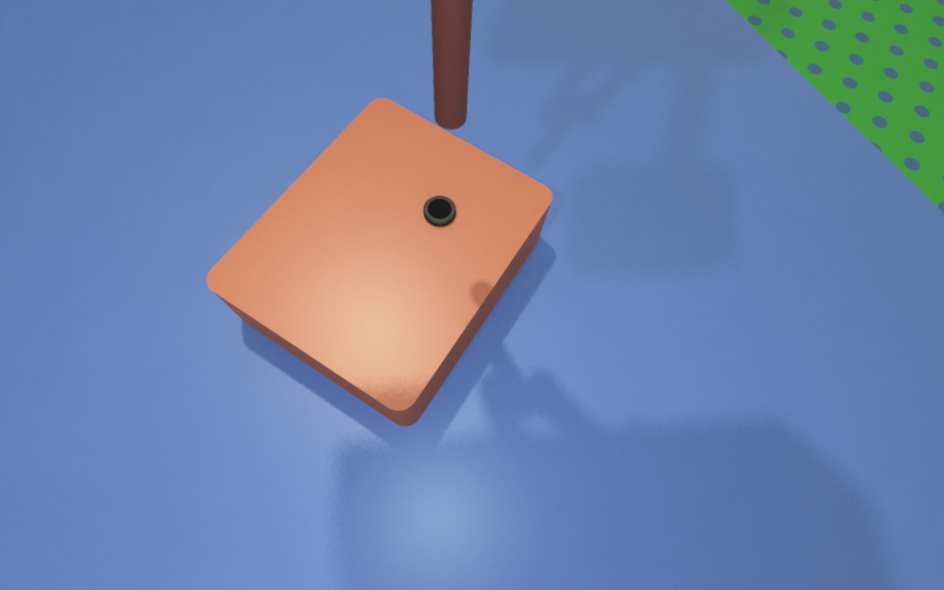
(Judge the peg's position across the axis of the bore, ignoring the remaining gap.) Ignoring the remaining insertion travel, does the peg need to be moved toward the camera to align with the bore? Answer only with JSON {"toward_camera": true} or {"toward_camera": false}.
{"toward_camera": false}
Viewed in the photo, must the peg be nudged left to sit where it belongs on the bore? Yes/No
Yes
